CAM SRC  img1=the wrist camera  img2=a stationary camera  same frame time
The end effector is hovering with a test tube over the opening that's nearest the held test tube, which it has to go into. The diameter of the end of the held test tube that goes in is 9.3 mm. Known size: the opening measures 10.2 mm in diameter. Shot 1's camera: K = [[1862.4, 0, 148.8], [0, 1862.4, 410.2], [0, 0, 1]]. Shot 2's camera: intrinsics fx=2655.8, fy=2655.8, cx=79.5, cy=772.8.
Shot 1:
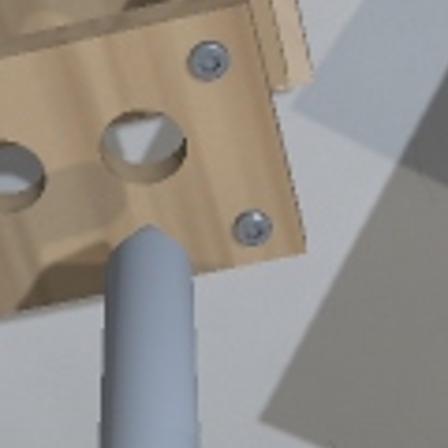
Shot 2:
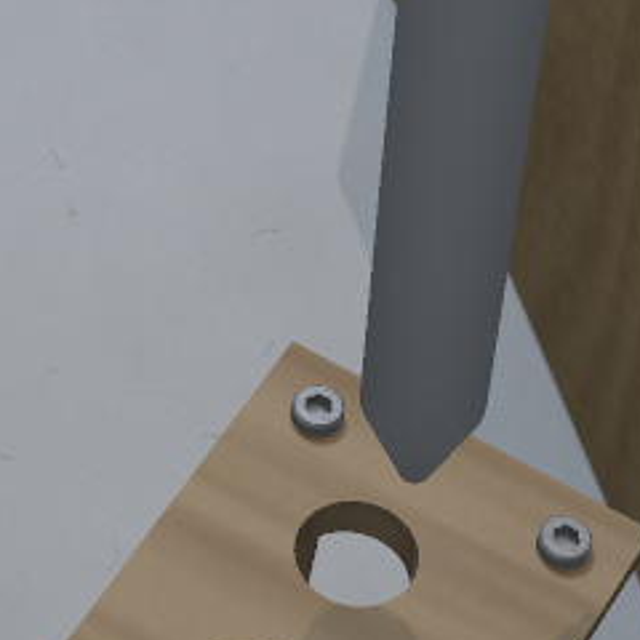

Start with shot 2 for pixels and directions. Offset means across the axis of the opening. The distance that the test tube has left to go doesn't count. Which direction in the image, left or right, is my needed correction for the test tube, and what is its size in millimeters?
Left, 2.7 mm

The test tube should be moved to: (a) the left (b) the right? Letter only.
a

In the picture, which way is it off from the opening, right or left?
right

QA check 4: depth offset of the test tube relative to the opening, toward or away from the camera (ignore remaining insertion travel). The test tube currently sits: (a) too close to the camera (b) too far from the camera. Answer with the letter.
a

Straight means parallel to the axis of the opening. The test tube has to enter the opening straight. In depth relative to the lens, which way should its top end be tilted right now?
Toward the lens

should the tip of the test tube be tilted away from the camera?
yes

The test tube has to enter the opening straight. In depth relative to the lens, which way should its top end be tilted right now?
Toward the lens

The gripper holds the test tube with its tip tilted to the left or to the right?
The tip is tilted to the right.
